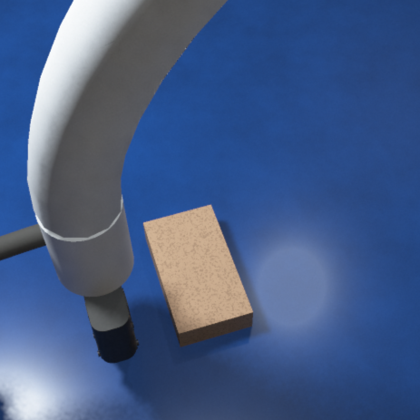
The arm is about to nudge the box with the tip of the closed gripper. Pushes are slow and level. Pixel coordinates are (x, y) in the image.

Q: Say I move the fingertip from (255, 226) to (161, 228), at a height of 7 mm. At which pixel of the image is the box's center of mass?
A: (196, 273)

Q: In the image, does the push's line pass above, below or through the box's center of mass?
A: Above it

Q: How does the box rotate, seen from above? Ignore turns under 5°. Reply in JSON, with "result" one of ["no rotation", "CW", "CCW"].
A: {"result": "CCW"}
